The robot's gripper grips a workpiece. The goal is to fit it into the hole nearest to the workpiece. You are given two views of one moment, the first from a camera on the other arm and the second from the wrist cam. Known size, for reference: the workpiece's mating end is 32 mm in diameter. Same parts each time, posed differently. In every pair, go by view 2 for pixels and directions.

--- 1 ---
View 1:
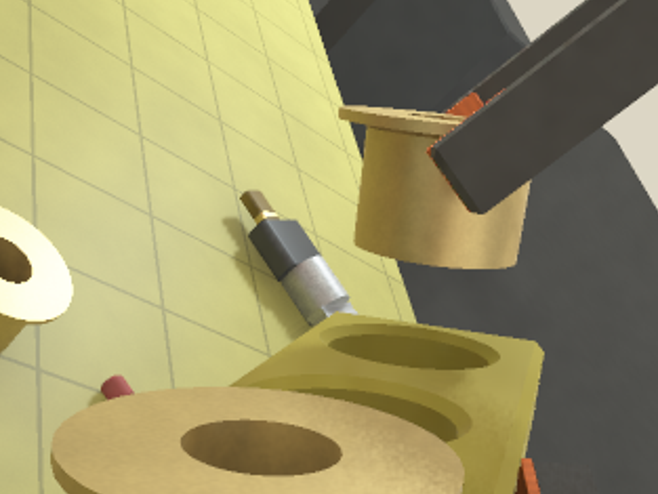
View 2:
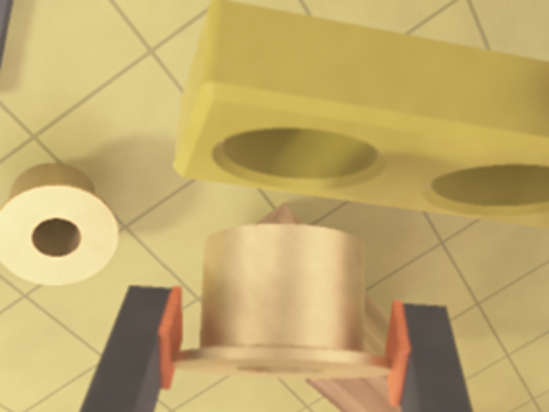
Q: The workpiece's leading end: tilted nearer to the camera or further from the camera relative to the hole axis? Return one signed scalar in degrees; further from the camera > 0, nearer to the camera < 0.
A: 0

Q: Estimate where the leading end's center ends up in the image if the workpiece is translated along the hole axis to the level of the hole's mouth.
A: (290, 156)

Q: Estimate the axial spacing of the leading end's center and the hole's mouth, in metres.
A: 0.019 m

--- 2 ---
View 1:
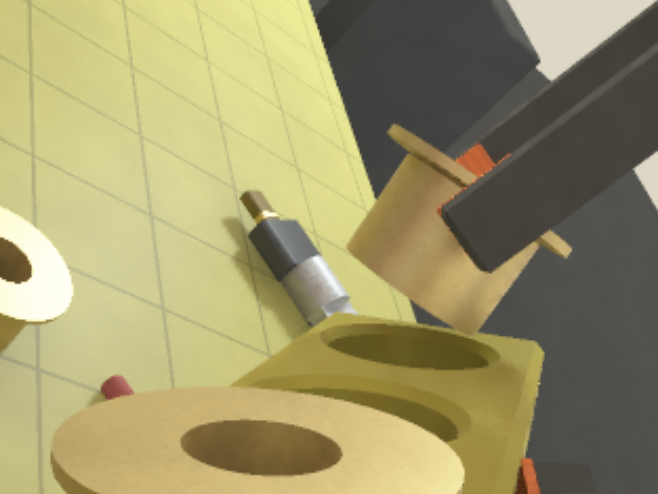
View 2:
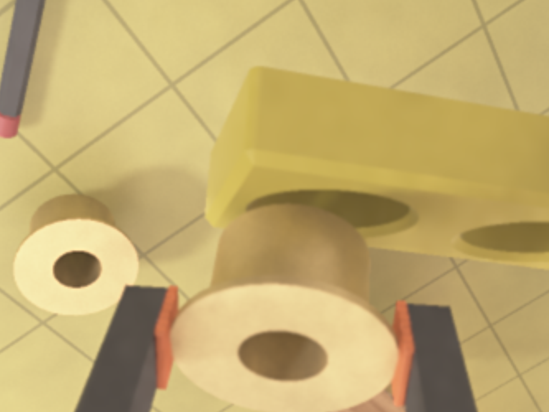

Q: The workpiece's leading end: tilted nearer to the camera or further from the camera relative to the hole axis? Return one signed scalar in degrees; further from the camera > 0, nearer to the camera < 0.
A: 28

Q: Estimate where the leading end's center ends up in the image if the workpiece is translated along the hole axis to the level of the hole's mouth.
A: (295, 215)

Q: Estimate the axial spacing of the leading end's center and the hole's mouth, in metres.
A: 0.009 m

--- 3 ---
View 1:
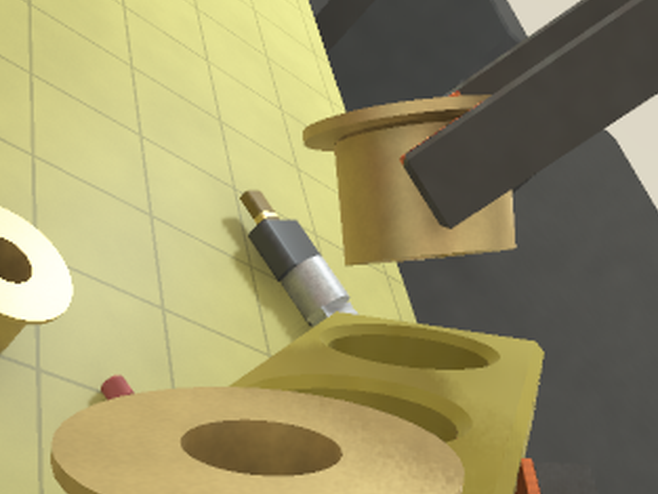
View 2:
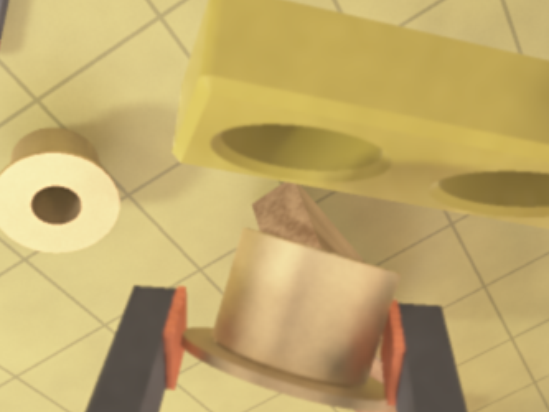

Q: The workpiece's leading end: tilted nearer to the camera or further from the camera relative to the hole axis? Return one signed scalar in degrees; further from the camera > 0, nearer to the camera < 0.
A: -11

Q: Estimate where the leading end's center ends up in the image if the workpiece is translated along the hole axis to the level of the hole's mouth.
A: (332, 158)

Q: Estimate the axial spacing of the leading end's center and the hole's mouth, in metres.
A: 0.019 m
